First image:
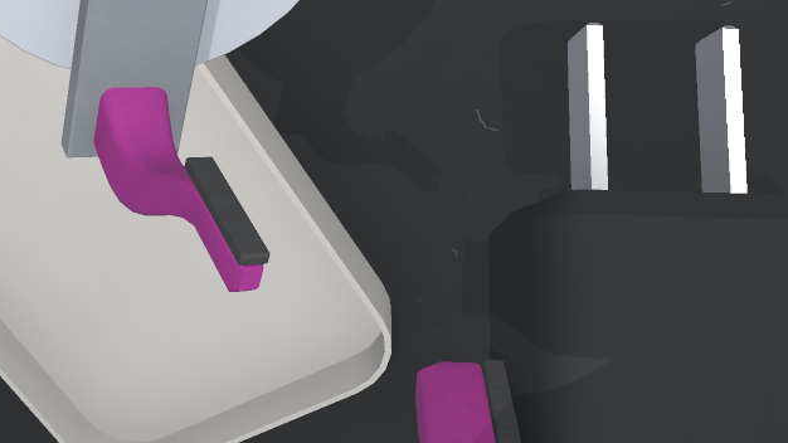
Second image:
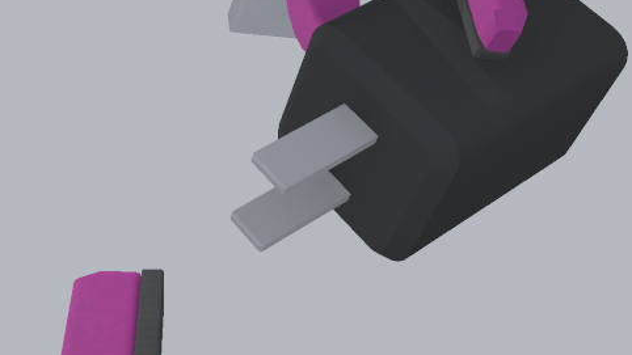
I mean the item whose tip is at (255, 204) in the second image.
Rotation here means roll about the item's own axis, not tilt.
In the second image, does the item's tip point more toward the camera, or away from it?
Toward

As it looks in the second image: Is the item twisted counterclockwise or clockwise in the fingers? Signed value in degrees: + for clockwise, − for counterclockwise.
-5

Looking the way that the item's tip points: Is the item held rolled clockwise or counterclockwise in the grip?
Clockwise

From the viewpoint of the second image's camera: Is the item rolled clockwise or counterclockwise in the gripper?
Counterclockwise

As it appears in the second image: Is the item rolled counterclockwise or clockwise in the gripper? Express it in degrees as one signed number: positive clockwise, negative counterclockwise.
-5
